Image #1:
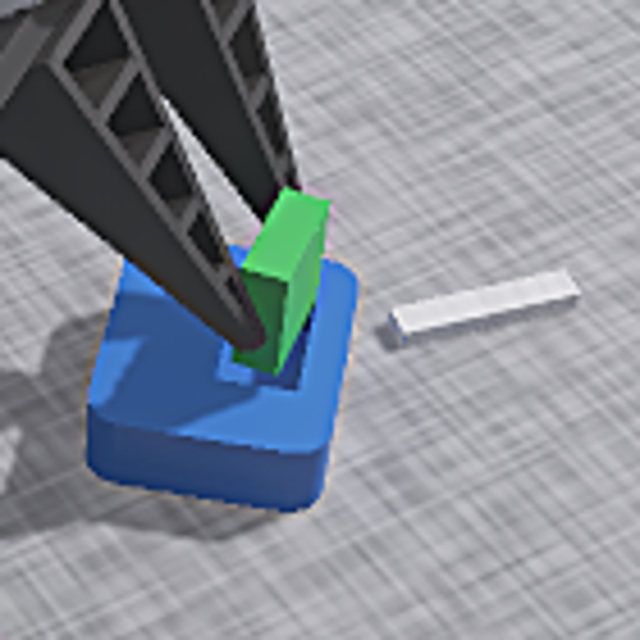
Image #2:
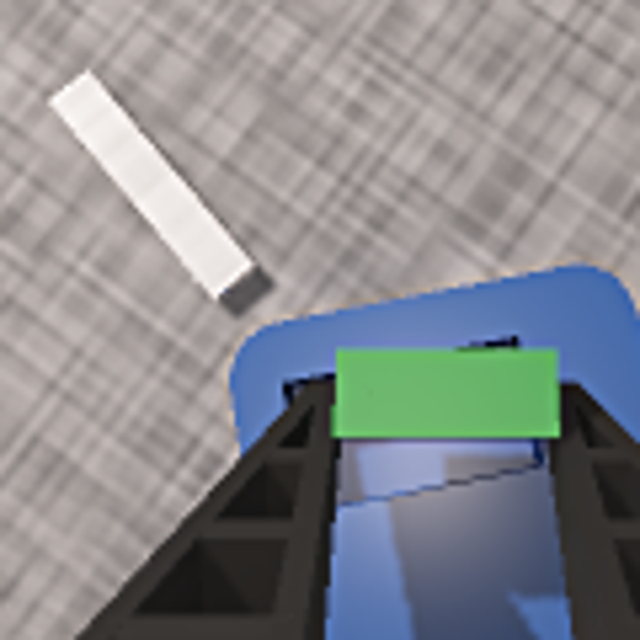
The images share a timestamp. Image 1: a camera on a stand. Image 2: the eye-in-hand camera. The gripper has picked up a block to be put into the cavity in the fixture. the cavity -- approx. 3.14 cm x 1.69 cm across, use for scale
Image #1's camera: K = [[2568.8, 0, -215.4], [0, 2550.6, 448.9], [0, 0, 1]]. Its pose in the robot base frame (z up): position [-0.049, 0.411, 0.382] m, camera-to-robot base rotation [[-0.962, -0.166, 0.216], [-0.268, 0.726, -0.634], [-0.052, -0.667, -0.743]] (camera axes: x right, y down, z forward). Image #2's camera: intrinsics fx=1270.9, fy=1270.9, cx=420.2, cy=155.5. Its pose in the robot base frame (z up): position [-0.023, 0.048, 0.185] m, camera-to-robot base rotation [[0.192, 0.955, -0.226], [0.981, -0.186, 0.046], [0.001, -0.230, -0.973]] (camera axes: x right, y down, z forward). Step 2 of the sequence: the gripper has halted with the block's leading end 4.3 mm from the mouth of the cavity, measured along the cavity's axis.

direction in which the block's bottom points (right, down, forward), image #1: [0.06, 0.66, 0.75]
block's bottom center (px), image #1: (274, 329)
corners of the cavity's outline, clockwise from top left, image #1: (235, 268), (320, 281), (297, 391), (210, 377)
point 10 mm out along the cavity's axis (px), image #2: (412, 422)
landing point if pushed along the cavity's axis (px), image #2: (440, 403)
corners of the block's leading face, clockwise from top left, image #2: (347, 364), (535, 364), (536, 440), (346, 440)
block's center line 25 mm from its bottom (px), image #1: (285, 236)
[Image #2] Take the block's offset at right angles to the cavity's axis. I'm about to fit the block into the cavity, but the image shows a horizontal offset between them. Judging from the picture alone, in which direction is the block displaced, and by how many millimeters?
Right, 3.6 mm.
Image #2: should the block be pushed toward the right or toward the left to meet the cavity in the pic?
toward the left
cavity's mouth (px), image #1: (266, 328)
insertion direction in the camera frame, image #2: [0.00, 0.23, 0.97]
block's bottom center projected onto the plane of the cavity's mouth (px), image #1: (272, 344)
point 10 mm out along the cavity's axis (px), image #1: (270, 292)
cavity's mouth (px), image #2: (412, 424)
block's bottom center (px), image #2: (441, 402)
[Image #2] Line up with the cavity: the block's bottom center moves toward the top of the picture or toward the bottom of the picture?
down
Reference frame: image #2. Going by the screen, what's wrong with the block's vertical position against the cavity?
It's high
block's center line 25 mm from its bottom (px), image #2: (446, 392)
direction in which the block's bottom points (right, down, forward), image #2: [-0.01, 0.23, 0.97]
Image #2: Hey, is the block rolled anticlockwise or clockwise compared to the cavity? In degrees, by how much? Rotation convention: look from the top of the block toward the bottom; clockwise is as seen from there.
clockwise, 11 degrees
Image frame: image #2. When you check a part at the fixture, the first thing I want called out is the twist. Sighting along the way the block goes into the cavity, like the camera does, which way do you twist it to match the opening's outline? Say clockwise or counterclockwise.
counterclockwise
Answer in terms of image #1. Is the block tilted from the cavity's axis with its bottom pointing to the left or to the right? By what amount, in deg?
0 degrees
